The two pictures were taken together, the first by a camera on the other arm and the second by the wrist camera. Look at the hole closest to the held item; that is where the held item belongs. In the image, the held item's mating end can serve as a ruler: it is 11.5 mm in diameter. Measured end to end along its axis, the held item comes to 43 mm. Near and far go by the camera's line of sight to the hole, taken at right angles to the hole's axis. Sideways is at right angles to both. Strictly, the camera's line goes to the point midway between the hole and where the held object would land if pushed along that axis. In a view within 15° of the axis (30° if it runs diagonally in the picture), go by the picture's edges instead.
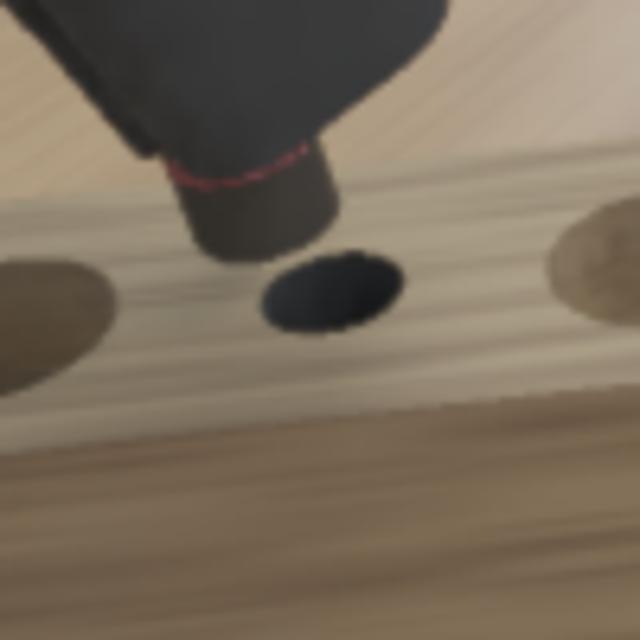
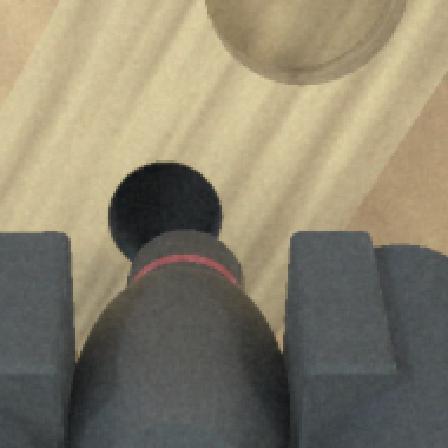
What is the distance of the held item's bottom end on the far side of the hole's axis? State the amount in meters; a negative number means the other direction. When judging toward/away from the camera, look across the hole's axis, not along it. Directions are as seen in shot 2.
0.0042
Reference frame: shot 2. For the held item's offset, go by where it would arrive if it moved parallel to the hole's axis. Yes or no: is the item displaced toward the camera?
No
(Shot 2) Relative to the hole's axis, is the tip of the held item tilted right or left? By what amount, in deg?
right, 2°
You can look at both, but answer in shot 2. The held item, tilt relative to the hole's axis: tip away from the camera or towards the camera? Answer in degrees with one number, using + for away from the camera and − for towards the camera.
-4
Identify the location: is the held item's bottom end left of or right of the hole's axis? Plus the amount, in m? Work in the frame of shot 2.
right, 0.0018 m
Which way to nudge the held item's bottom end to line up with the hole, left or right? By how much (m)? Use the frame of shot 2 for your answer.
left, 0.0018 m
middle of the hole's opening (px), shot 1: [332, 291]
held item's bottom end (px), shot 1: [270, 224]
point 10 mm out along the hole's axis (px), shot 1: [308, 190]
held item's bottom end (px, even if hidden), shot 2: [185, 282]
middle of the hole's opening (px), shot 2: [165, 217]
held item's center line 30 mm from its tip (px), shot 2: [179, 418]
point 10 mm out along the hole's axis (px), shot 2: [165, 243]
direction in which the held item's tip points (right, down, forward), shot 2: [0.05, -0.41, 0.91]
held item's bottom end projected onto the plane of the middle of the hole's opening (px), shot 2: [184, 256]
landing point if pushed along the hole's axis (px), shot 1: [295, 322]
